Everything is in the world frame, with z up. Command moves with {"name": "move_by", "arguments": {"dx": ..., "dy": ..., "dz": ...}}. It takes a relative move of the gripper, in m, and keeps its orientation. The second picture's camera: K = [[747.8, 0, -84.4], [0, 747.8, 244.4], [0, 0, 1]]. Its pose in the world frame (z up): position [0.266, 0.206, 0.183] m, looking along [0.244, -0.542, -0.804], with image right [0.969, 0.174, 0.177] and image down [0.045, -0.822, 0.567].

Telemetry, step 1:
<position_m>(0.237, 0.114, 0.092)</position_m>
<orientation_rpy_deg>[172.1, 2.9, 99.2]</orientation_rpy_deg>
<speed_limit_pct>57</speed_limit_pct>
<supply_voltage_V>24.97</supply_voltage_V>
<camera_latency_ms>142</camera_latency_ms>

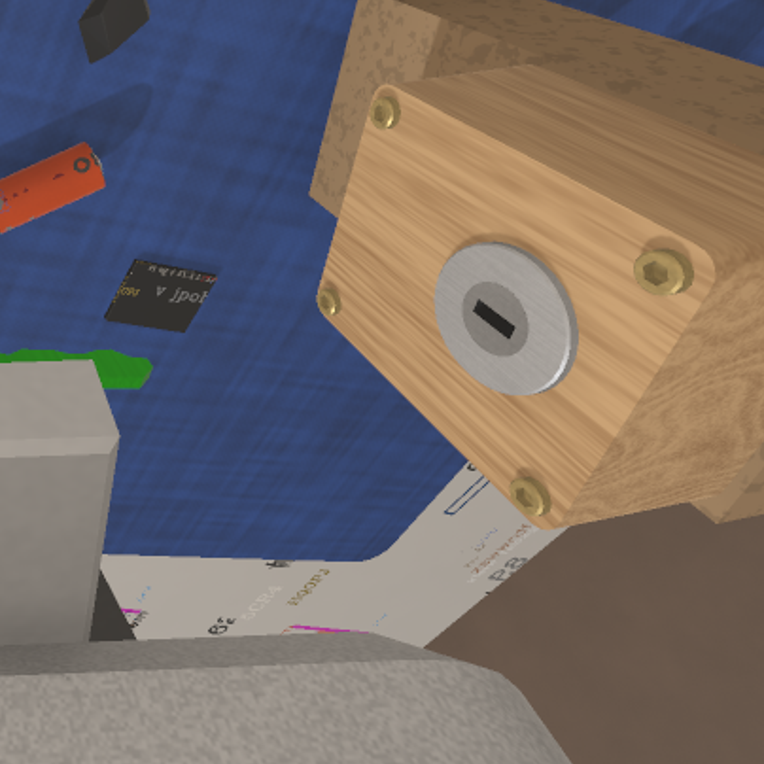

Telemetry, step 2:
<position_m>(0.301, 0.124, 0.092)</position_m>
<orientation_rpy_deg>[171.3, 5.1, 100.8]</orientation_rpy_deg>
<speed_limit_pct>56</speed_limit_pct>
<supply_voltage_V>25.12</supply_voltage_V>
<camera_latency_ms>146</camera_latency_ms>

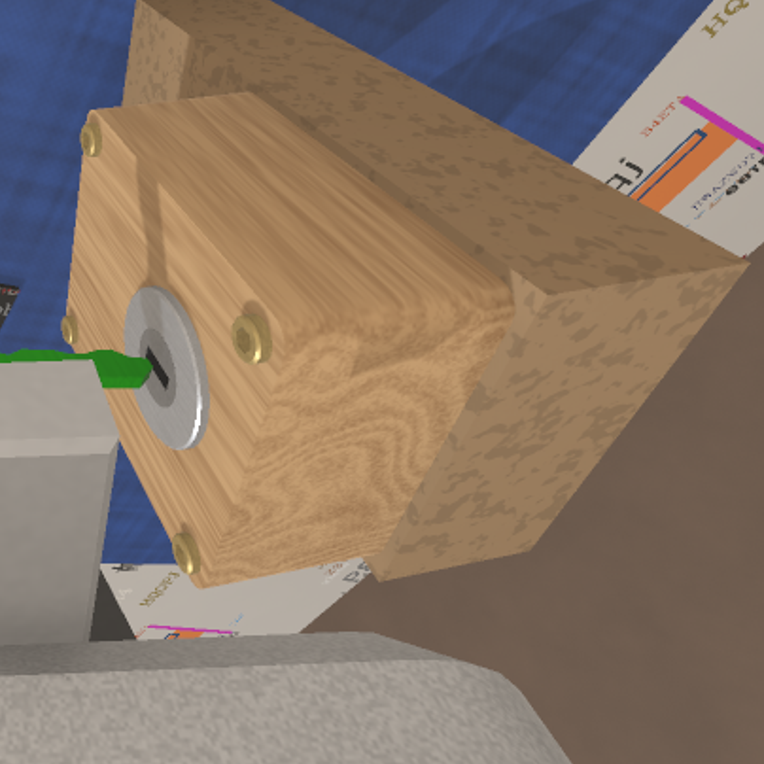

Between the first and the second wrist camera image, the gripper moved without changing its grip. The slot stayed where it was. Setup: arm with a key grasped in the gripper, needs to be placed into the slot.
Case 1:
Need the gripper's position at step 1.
(0.237, 0.114, 0.092)

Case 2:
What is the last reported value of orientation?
[171.3, 5.1, 100.8]

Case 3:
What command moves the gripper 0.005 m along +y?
{"name": "move_by", "arguments": {"dx": 0.000, "dy": 0.005, "dz": 0.000}}
